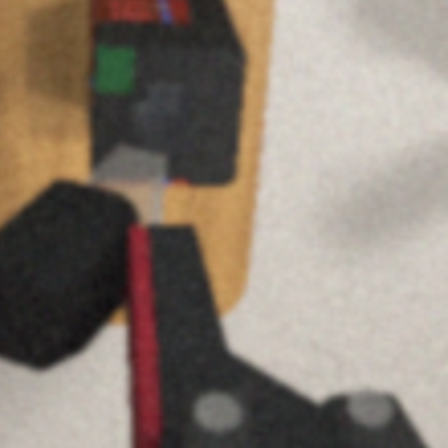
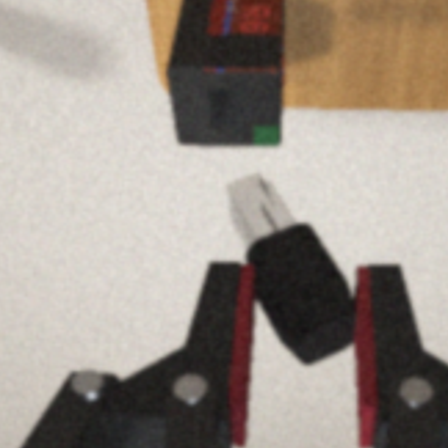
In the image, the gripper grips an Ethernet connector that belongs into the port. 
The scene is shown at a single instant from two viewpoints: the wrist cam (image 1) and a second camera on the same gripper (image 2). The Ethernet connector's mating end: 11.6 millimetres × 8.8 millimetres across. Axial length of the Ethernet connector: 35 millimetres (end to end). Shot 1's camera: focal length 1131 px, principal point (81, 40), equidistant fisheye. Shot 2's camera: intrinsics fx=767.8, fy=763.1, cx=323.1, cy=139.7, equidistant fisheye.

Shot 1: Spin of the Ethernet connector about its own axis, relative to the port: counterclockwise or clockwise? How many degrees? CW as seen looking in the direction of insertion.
0°
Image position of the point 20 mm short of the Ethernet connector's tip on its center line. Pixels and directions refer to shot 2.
(290, 275)
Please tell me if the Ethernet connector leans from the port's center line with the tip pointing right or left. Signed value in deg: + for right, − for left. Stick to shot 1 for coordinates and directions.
27
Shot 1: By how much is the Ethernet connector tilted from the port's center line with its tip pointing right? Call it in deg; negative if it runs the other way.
27
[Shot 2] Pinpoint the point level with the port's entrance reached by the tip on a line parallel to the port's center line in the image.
(251, 111)
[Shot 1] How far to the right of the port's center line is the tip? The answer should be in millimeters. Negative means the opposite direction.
-5
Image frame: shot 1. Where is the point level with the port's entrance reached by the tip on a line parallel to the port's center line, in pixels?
(132, 116)
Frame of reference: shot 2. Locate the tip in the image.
(244, 196)
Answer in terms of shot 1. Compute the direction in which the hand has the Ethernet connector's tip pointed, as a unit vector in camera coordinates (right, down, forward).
[0.45, -0.31, 0.83]
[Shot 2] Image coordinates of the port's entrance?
(225, 110)
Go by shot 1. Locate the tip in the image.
(142, 188)
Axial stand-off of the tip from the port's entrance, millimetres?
23 mm
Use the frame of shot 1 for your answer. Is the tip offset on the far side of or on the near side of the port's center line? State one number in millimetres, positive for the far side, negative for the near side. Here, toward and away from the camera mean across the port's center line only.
-1
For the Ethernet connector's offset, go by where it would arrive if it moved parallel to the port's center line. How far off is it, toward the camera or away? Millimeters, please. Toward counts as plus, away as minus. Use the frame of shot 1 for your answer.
+1 mm
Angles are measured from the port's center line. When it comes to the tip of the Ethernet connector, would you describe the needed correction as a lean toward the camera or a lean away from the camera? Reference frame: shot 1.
Toward
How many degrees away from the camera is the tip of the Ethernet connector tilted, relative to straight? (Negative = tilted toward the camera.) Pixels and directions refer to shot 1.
6°
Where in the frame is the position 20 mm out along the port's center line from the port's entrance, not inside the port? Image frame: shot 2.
(216, 183)
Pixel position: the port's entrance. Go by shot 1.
(168, 119)
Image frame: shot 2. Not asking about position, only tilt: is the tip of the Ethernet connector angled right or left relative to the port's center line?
left
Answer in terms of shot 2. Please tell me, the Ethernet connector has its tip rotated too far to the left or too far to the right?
Too far to the left.
